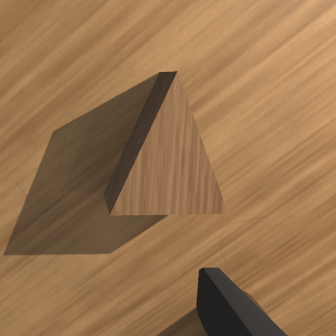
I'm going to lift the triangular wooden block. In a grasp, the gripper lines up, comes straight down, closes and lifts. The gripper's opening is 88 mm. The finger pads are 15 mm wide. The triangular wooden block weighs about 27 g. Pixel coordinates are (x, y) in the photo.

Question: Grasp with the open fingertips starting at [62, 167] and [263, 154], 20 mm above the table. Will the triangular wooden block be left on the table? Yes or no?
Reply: No
